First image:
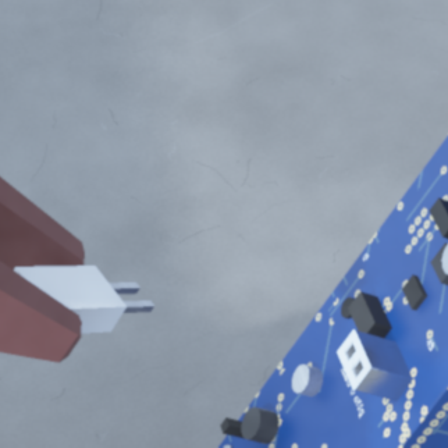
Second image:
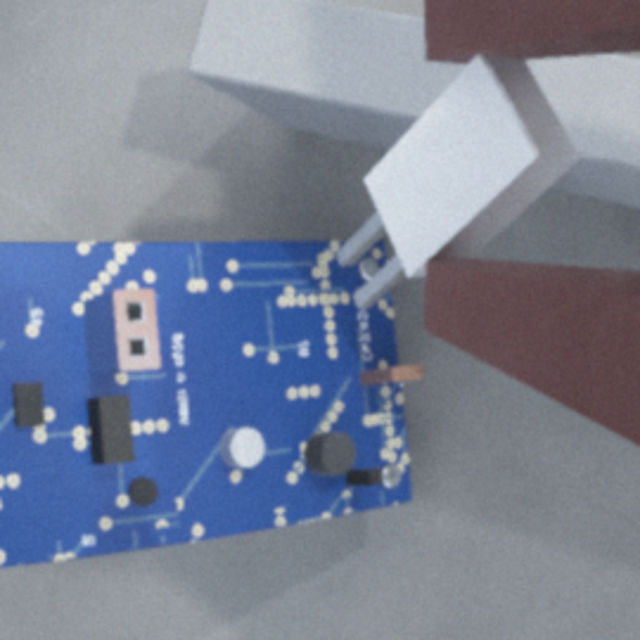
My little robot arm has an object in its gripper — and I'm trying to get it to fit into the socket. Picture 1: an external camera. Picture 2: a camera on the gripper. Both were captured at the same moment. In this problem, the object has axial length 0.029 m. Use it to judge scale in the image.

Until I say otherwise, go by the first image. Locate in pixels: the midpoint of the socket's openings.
[353, 359]
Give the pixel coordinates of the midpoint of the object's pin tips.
[143, 297]
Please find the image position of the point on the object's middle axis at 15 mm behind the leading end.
[83, 299]
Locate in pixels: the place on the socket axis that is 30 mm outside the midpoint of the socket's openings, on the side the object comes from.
[231, 324]
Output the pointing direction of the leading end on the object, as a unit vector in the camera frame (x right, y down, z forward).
[0.58, 0.09, 0.81]
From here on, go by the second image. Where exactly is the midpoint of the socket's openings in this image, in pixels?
[137, 329]
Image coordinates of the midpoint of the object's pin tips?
[352, 280]
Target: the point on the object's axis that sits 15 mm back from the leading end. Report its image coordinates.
[437, 198]
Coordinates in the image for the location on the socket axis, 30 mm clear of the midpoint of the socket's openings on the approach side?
[249, 301]
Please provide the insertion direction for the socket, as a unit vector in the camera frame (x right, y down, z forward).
[-0.44, 0.25, 0.86]
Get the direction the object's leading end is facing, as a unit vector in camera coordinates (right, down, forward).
[-0.39, 0.59, 0.71]
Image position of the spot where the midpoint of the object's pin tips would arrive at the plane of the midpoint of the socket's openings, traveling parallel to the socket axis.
[136, 333]
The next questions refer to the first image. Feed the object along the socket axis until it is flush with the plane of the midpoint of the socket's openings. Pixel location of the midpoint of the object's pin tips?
[353, 357]
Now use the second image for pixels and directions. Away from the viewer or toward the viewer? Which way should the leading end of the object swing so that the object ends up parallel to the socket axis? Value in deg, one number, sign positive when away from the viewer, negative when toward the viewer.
5
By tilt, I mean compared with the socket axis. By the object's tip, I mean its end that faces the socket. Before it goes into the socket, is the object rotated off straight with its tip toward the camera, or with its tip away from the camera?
It's rotated with its tip toward the camera.
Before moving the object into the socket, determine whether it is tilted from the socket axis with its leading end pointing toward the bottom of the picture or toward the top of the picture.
Down
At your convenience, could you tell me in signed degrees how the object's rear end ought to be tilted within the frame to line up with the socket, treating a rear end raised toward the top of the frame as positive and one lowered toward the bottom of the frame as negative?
-21°
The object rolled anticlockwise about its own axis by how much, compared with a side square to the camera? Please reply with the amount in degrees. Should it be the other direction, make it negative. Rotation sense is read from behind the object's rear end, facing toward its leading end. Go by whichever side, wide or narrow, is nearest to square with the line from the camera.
-29
